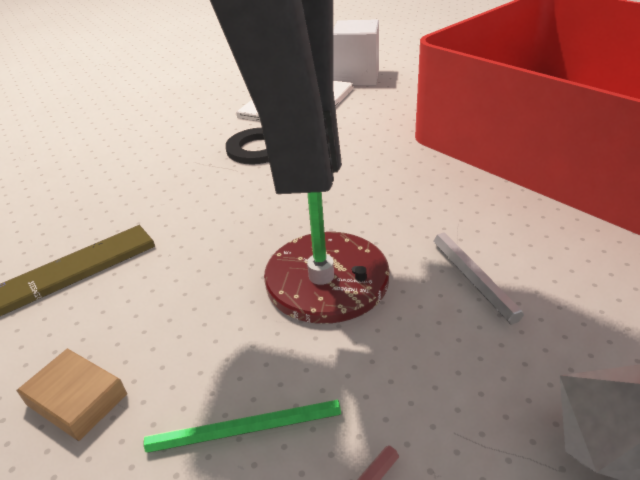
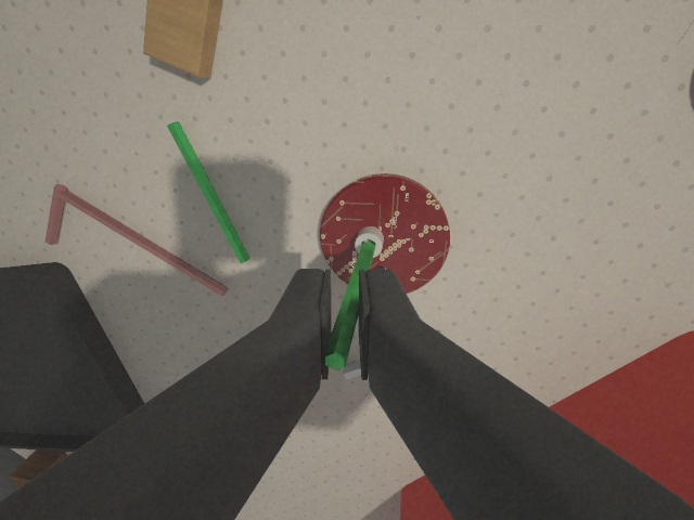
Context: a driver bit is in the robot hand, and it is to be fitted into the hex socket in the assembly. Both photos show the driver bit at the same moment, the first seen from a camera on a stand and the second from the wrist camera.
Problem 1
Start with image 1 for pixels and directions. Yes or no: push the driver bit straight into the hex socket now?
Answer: Yes. It's lined up and straight, so push it straight in.
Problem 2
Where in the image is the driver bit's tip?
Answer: [319, 258]
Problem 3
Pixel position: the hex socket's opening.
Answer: [320, 261]
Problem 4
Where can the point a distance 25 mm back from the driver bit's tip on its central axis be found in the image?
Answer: [315, 203]
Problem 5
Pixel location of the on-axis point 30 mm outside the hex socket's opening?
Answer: [314, 195]
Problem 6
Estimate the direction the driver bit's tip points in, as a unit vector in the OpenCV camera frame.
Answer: [0.06, 0.78, 0.62]
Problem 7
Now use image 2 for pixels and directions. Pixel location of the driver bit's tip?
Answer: [368, 247]
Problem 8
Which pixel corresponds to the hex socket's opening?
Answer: [368, 246]
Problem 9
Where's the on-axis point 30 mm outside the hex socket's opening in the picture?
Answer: [355, 288]
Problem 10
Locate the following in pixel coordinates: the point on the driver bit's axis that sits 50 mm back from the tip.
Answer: [342, 335]
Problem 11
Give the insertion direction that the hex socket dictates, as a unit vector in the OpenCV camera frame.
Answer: [0.17, -0.43, 0.89]
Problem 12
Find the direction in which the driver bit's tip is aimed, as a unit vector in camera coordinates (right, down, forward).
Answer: [0.17, -0.43, 0.89]
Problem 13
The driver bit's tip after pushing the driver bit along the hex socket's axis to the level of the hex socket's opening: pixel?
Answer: [368, 245]
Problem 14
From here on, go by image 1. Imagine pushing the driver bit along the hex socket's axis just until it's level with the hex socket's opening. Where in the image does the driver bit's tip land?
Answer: [320, 261]
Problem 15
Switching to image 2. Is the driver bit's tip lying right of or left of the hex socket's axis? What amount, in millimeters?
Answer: right, 0.1 mm
